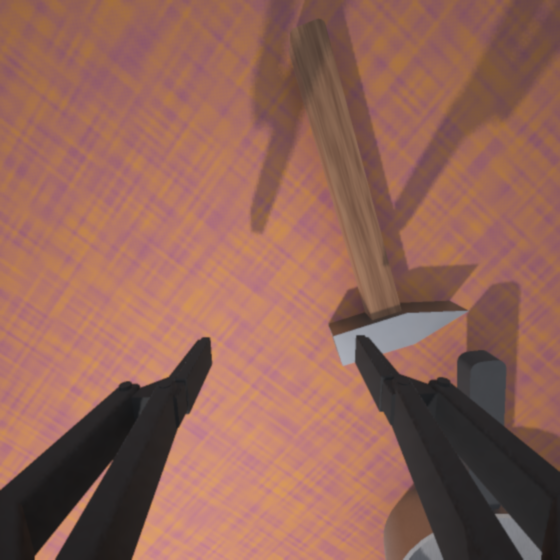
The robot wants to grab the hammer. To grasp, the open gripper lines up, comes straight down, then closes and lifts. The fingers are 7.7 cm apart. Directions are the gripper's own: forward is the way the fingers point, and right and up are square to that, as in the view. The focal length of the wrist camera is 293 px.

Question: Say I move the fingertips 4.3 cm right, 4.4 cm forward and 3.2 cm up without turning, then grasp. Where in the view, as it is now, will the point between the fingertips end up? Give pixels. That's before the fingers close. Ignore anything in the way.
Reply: (347, 274)

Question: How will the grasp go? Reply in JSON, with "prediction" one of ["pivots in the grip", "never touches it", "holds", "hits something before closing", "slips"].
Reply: {"prediction": "holds"}

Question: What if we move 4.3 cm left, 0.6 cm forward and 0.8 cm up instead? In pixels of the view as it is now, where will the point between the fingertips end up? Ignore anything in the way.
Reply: (205, 332)

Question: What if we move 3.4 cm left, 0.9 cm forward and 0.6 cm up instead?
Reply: (222, 333)
